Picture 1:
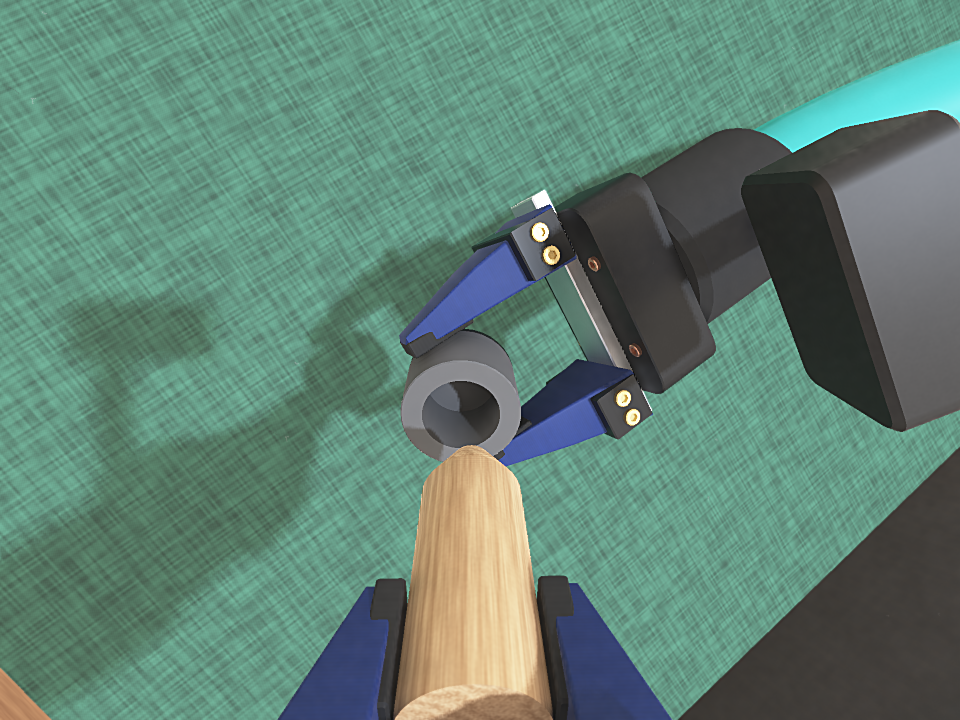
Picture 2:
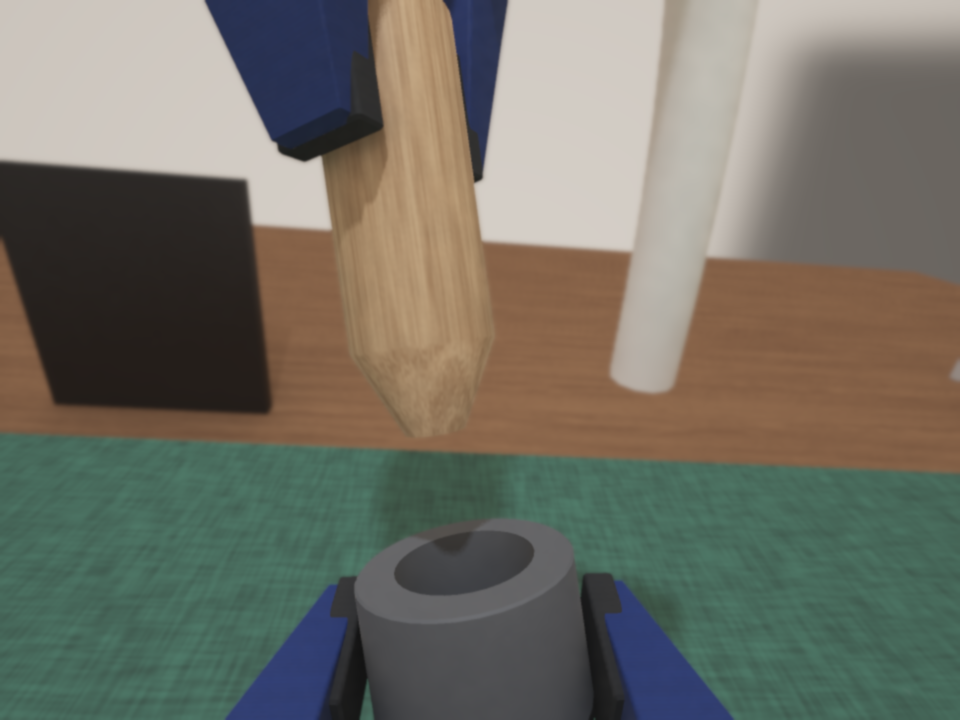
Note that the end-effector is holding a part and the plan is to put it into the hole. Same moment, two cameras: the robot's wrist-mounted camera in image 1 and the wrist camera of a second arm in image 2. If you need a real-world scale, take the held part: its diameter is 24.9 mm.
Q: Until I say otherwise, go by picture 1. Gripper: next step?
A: Move the part 2.8 mm to the left. Then slide it straight in.
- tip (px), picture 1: (471, 460)
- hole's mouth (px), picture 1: (461, 415)
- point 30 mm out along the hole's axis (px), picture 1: (461, 474)
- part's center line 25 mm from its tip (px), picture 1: (471, 526)
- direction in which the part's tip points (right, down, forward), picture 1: [-0.02, -0.42, 0.91]
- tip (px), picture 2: (435, 431)
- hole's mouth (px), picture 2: (464, 558)
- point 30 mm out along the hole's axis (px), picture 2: (440, 393)
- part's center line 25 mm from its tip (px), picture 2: (415, 287)
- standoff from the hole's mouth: 23.9 mm
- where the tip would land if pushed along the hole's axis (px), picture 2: (455, 565)
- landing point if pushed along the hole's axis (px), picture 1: (469, 415)

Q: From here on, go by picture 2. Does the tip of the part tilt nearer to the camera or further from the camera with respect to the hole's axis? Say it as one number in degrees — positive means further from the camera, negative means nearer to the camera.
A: -1

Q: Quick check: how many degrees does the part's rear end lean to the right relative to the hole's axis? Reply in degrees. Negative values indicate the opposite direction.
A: 0
